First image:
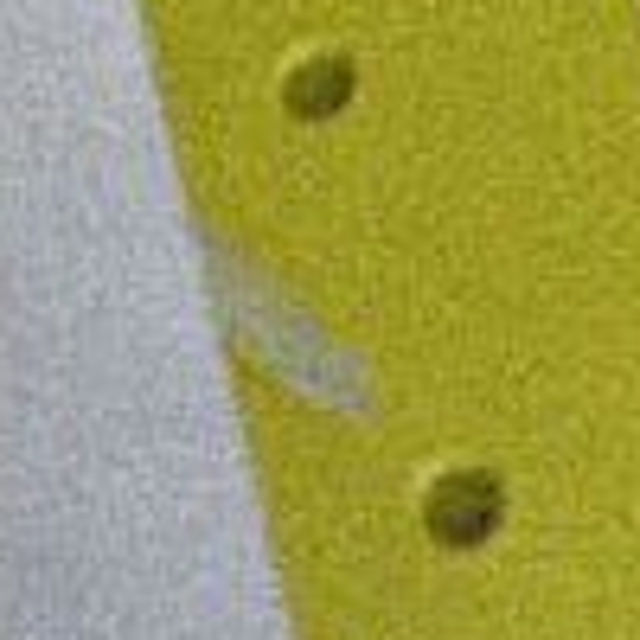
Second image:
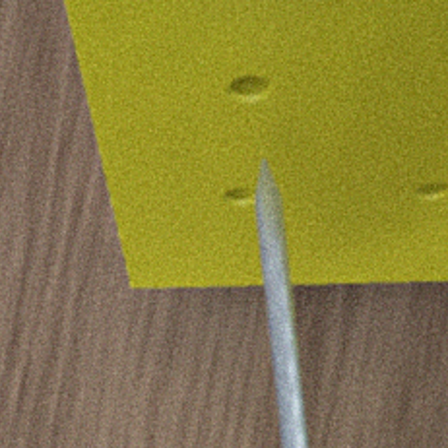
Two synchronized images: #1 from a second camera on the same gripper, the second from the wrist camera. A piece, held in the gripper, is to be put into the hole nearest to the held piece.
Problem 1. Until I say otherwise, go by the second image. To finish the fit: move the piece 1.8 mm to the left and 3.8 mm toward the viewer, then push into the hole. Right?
Not yet. Tilt the piece's tail end 5° to the left, pivoting on its tip. Then make that move, and push it straight in.
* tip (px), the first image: (371, 413)
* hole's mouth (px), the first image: (457, 502)
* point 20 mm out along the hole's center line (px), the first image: (356, 375)
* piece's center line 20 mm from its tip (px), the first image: (229, 288)
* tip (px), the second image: (263, 159)
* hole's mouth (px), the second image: (249, 89)
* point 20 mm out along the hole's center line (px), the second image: (251, 236)
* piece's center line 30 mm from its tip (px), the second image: (287, 374)
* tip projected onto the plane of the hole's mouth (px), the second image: (263, 104)
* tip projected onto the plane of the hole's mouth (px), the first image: (409, 460)
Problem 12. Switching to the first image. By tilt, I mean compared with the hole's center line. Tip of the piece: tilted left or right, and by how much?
Right by 5°
